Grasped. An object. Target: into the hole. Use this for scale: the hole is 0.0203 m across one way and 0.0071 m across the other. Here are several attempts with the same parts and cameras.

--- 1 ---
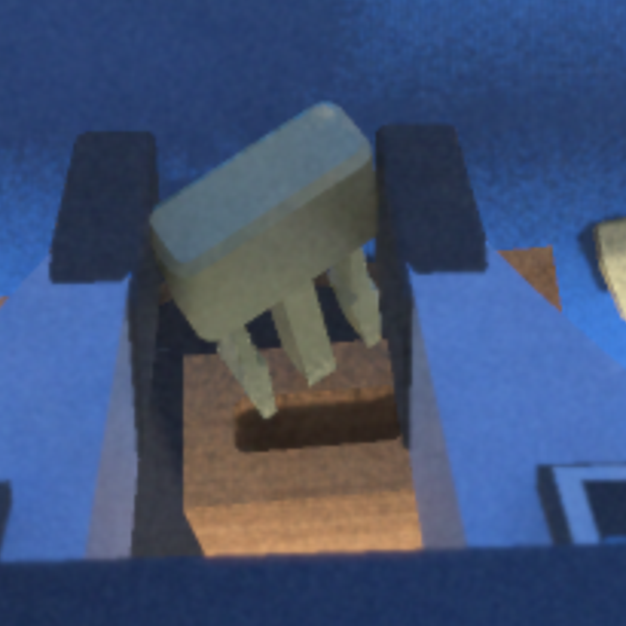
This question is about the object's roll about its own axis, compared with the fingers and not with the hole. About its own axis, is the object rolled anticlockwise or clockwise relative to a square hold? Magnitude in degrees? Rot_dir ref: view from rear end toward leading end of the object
32 degrees anticlockwise

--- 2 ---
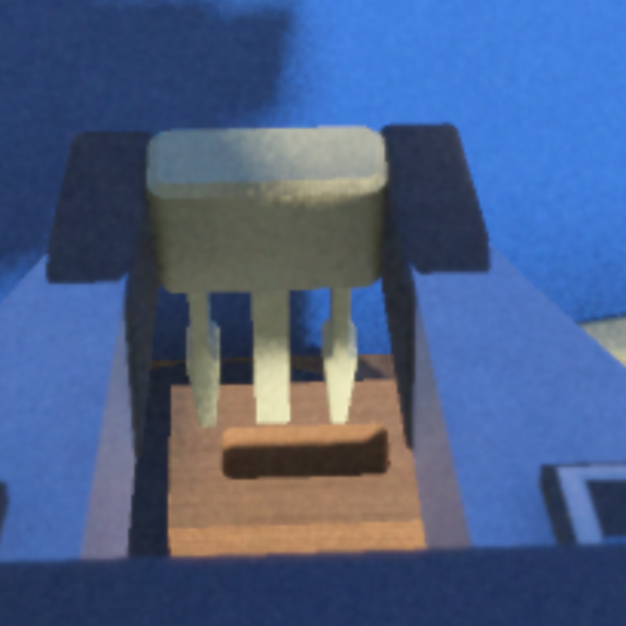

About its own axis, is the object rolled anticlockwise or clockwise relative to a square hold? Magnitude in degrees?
0 degrees

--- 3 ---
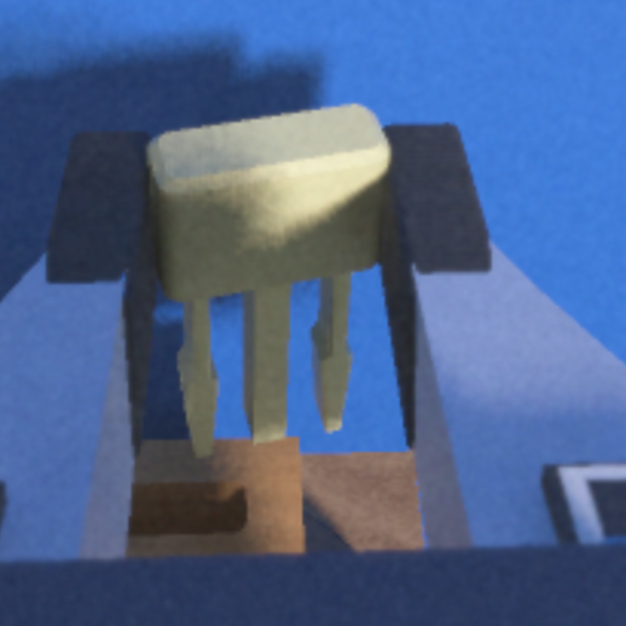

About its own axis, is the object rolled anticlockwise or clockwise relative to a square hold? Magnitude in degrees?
13 degrees anticlockwise

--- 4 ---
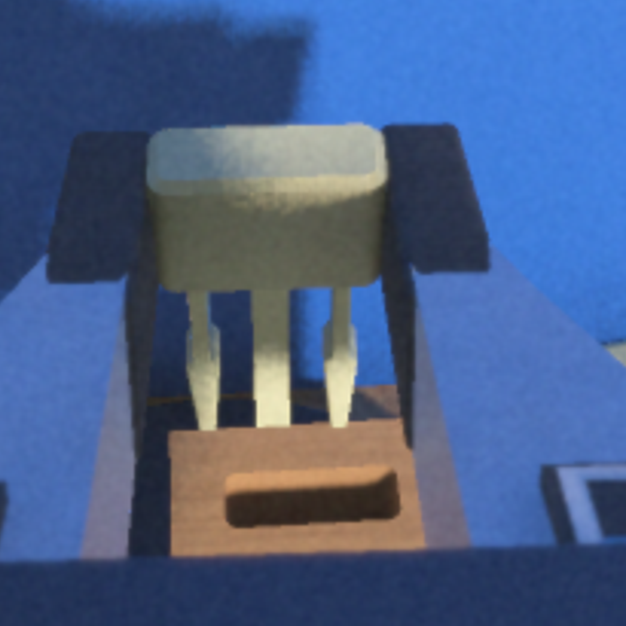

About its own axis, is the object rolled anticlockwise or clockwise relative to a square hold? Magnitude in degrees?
0 degrees
